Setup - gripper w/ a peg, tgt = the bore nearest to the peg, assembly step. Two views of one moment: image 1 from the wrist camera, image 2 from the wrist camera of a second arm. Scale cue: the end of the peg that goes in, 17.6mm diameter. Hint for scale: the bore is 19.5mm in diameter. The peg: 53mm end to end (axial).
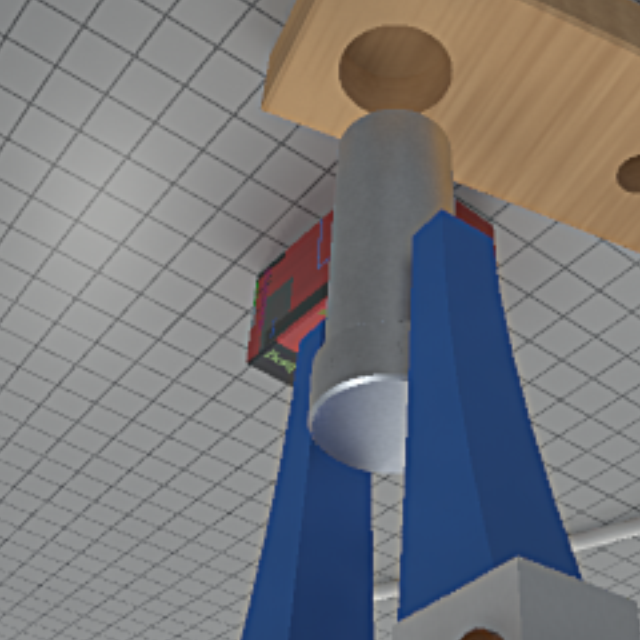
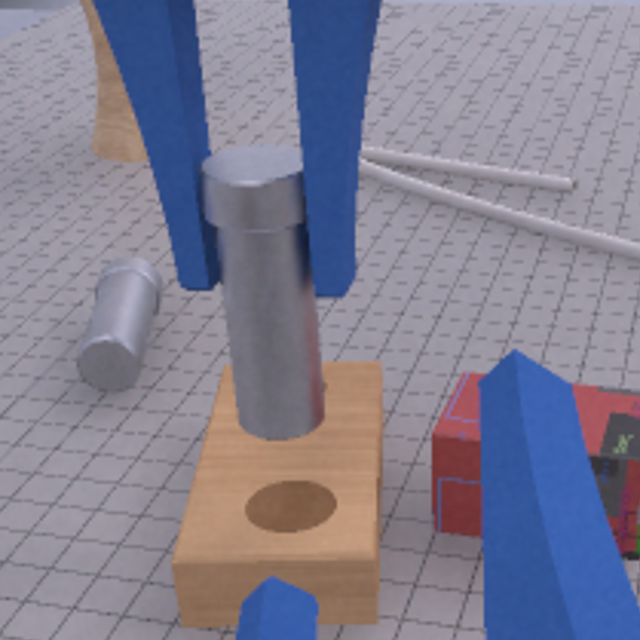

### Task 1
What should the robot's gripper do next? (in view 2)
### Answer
It's lined up and straight, so slide it straight in.
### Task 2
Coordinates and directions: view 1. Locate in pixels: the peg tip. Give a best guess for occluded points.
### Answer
(394, 150)
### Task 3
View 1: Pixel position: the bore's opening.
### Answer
(395, 72)
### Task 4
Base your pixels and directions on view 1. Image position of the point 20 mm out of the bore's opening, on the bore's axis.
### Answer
(394, 146)
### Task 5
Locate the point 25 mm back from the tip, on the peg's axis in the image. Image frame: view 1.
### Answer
(393, 265)
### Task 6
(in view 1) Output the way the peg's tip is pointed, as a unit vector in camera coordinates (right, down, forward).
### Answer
[0.02, -0.73, 0.68]
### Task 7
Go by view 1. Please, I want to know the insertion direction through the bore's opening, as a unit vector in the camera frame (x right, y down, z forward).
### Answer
[0.02, -0.73, 0.68]
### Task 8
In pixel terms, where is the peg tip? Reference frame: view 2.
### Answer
(282, 420)
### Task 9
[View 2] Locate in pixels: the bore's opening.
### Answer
(290, 505)
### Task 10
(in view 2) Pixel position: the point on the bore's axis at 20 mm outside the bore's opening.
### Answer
(282, 424)
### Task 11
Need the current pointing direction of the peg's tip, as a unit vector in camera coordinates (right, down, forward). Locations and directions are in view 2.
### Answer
[0.04, 0.82, 0.57]
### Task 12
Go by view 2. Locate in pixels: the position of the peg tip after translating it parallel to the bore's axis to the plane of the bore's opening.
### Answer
(290, 505)
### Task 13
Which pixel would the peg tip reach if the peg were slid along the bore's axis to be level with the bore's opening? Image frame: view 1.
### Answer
(395, 72)
